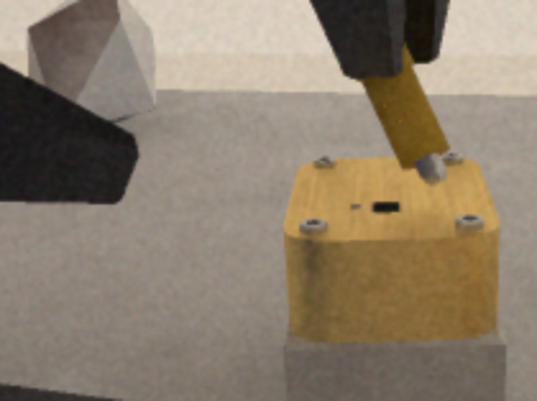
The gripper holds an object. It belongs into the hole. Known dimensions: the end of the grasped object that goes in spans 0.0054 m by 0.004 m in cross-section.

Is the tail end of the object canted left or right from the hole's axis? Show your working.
Leading end at x=437, y=182
10 mm back along its center line: x=414, y=132
If it were straight, that would be at x=437, y=127
The difference has a component of 22.8 px left
At about 5.62 px/mm, that's 22.8 / 5.62 = 4.1 mm
Its tail end leans asin(4.1 / 10) = 24° that way, so its leading end points right
=> left

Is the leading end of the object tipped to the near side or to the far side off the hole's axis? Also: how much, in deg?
near side, 25°

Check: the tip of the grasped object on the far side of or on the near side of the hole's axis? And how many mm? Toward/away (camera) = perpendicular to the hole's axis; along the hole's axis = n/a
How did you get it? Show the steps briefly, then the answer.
Leading end at x=437, y=182, hole at x=385, y=207
Gap along the axis ≈ 4.6 mm
Pushed straight in, it lands at x=437, y=207
Its miss has a component of 0.8 px to the near side
Scale that way ≈ 1.69 px/mm
Offset = 0.8 / 1.69 = 0.5 mm
=> near side, 0.5 mm
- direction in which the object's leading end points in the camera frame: [0.42, 0.91, -0.05]
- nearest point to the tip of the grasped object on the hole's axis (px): x=385, y=182
